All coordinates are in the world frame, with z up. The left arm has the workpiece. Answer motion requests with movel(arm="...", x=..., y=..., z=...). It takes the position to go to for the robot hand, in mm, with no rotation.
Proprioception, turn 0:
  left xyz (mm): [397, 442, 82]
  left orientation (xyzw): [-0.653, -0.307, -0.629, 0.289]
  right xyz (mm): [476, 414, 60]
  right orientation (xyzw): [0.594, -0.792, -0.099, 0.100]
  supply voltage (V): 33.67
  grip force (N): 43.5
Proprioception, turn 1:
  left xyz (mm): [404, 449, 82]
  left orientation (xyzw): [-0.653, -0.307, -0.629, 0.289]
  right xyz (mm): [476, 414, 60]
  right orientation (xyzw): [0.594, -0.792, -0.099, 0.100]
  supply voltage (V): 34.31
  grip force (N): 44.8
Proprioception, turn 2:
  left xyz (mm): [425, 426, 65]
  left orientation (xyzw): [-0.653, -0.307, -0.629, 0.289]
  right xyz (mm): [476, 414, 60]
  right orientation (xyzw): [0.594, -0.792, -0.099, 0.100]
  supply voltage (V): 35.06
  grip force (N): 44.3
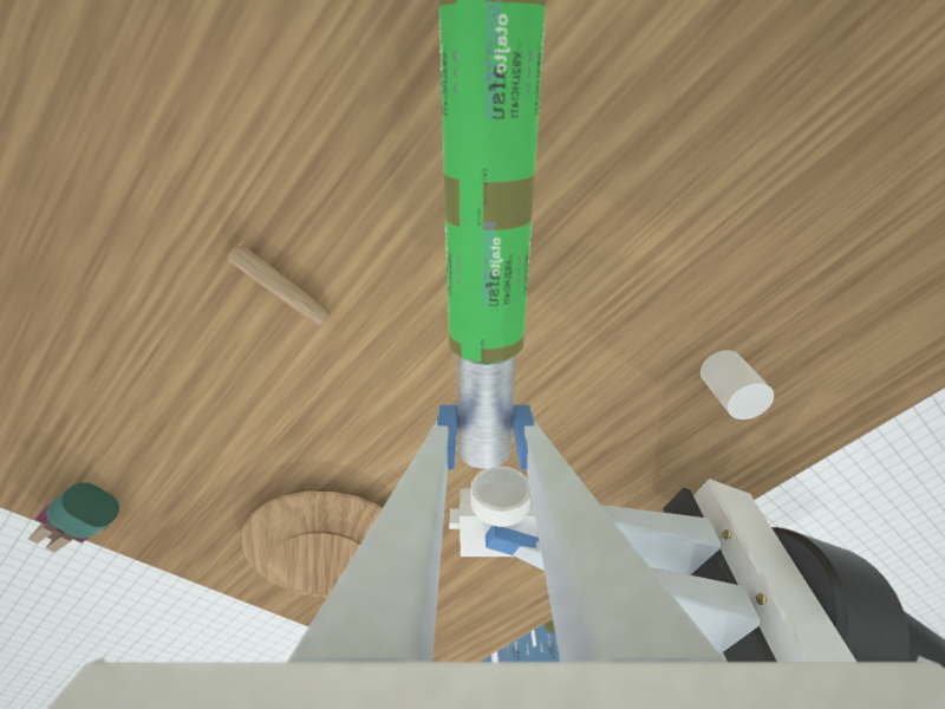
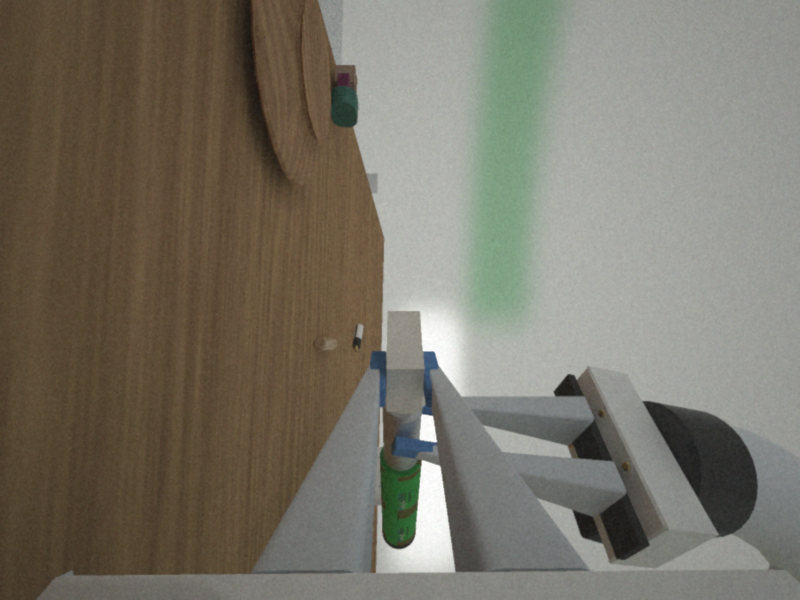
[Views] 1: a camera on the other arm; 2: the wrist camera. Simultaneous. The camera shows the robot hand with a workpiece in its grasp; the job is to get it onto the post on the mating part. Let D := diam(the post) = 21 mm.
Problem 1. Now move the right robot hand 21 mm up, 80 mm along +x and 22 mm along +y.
movel(arm="right", x=556, y=436, z=81)
